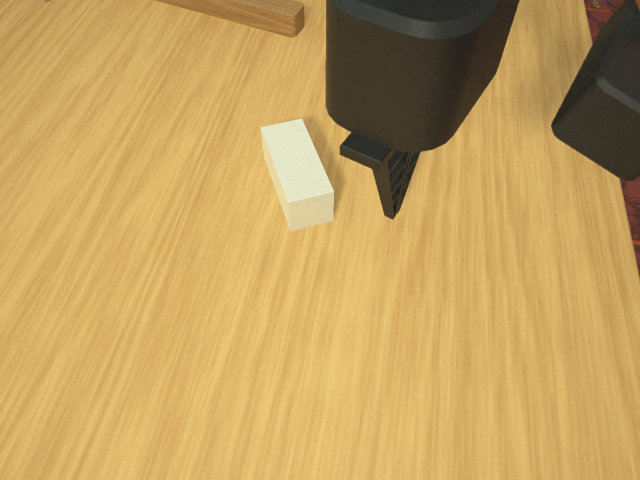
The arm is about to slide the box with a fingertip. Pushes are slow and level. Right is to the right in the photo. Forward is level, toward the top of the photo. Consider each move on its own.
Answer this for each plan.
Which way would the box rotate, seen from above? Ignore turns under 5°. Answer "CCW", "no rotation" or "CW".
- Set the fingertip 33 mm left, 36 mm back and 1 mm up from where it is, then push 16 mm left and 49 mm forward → no rotation
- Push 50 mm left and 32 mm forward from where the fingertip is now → CW
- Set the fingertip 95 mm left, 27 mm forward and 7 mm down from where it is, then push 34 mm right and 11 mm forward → CW
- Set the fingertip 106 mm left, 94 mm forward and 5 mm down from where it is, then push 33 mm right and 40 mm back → no rotation
